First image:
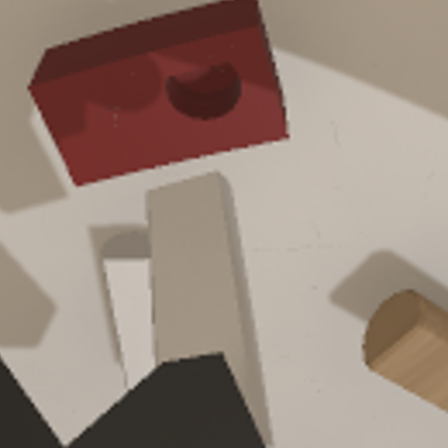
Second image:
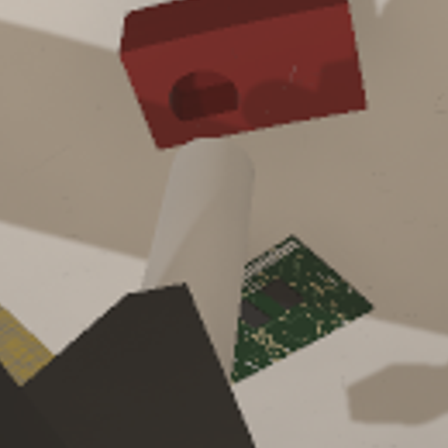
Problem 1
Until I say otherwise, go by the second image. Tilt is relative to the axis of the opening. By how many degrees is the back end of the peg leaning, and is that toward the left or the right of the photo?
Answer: 6°, toward the left.
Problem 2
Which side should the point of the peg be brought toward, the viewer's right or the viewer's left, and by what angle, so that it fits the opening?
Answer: The viewer's left, 6°
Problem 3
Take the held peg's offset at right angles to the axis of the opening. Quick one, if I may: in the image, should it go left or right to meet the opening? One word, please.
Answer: left
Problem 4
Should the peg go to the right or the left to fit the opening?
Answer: It should go to the left.
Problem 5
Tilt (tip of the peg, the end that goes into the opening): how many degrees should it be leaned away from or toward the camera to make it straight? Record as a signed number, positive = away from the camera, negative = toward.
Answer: -4°
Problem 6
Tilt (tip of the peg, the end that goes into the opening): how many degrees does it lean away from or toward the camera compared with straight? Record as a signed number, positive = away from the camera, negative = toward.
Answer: 4°
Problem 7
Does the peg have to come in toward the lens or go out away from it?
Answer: out
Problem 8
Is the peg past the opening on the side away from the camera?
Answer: No
